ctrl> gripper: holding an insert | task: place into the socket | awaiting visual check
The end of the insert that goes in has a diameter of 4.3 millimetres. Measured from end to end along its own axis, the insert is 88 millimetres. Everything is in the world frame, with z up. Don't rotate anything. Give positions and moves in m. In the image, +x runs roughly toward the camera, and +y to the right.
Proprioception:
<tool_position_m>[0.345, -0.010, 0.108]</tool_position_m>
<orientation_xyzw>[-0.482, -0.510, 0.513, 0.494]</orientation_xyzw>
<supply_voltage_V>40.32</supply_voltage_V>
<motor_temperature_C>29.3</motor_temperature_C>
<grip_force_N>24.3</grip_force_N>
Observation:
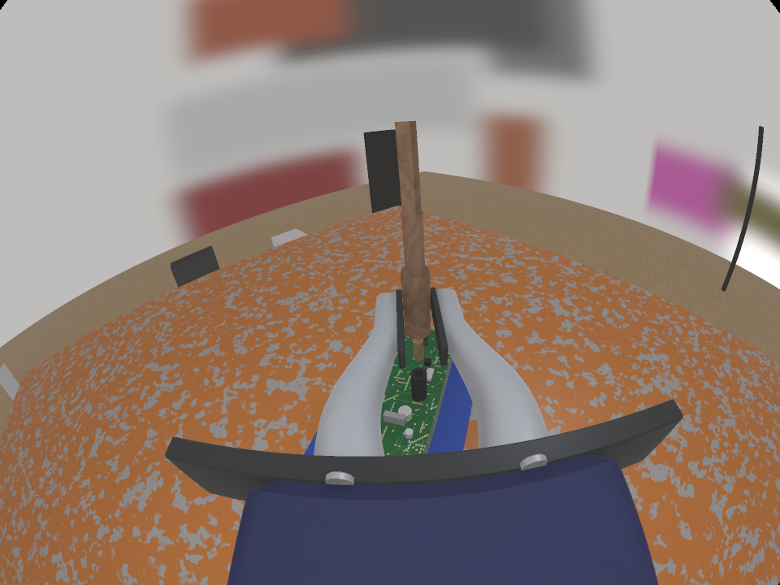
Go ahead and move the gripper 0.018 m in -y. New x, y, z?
[0.345, -0.028, 0.108]
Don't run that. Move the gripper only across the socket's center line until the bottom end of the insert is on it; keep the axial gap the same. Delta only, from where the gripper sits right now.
[0.000, 0.000, 0.000]
